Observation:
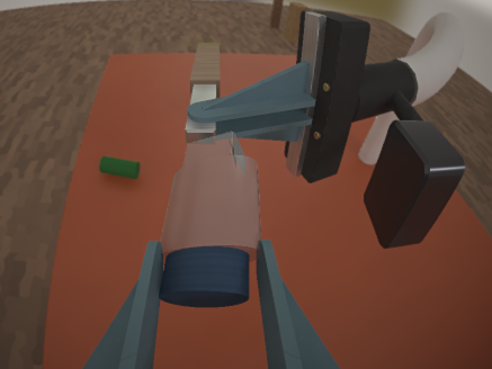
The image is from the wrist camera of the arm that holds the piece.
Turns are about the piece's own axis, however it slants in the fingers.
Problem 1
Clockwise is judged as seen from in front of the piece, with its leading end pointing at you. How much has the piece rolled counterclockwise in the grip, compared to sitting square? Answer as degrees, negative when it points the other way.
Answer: -22.9
